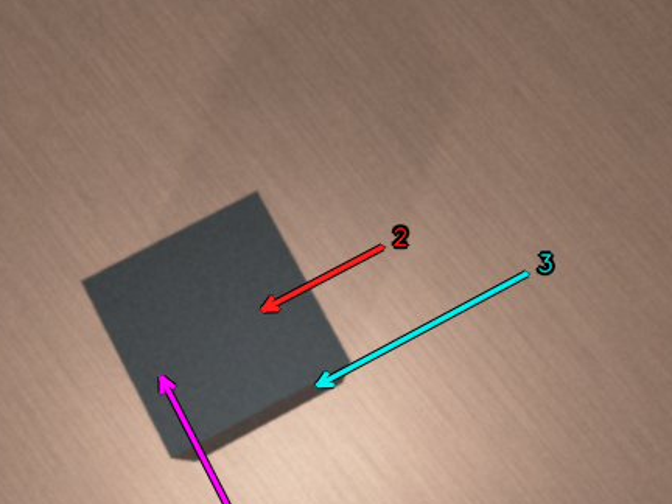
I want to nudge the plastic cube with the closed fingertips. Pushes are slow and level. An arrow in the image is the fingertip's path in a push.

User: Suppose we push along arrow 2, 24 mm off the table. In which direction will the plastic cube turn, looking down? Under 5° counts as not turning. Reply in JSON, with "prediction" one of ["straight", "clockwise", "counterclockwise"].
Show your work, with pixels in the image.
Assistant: The push goes from [381, 247] to [263, 309].
In the image, it goes mostly left.
The center of mass is at [223, 337]. Projected to the push's height, it's at [221, 332].
The push's line passes through the center of mass.
Pushing left, through the center of mass, slides it with almost no turn.
Answer: {"prediction": "straight"}
